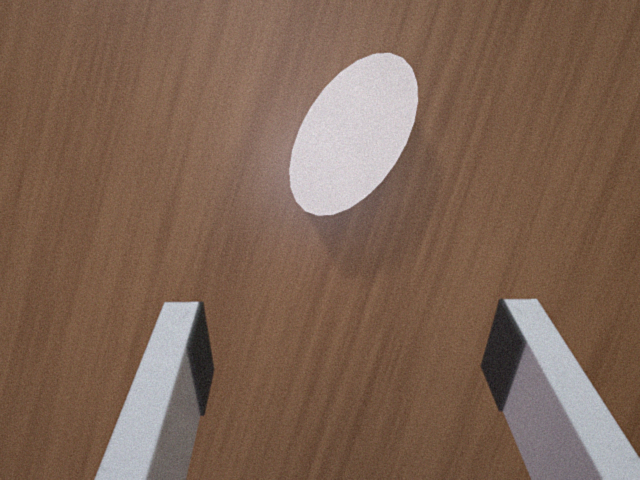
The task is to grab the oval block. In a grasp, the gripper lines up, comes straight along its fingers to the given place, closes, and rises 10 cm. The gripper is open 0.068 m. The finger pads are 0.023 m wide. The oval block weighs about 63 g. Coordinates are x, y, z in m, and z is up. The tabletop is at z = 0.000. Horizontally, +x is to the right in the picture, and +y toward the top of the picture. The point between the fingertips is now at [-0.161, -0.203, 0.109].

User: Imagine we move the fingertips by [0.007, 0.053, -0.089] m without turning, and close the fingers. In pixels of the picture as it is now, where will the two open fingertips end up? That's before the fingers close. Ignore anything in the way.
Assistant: [268, 141] and [430, 141]

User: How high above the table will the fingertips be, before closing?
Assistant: 0.020 m

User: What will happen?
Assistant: It's held firmly, and lifts cleanly.
